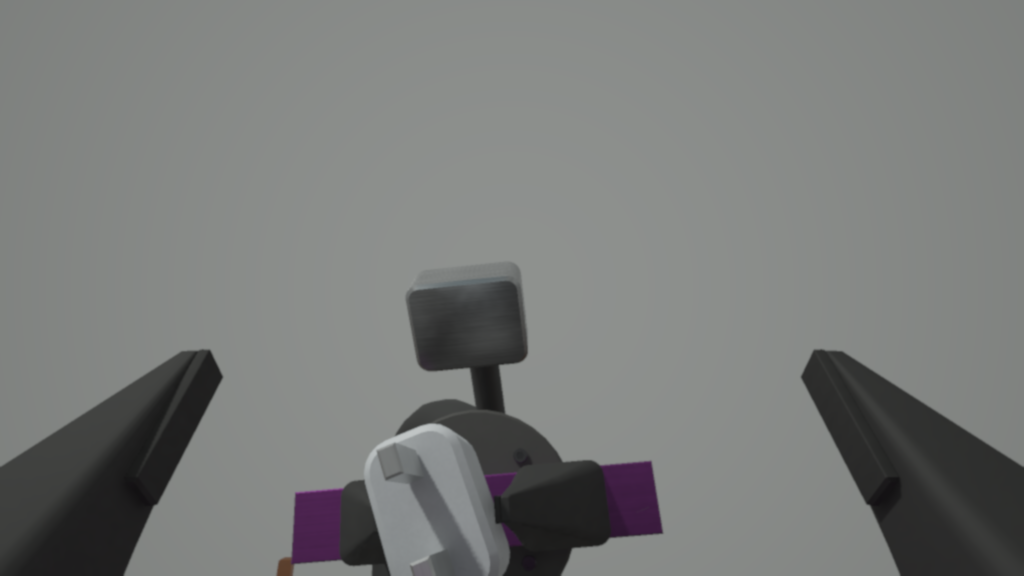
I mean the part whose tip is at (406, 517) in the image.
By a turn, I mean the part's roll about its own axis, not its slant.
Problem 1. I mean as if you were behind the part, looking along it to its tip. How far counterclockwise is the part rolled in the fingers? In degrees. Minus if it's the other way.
-17
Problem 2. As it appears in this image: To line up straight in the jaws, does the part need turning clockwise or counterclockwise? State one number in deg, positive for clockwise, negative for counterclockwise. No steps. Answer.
17
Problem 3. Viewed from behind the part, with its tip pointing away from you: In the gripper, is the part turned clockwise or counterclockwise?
Clockwise
